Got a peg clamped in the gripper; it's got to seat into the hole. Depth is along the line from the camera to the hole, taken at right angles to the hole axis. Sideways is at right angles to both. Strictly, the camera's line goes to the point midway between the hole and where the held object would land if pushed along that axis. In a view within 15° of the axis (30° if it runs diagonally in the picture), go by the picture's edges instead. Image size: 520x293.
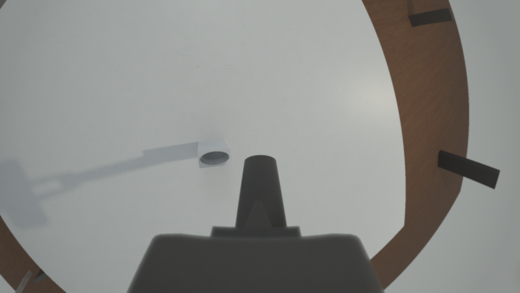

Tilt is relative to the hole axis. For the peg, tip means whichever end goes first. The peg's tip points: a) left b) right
b
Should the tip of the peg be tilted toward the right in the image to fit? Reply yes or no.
no
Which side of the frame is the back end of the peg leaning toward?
Left
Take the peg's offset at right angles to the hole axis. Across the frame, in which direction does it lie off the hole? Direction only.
right
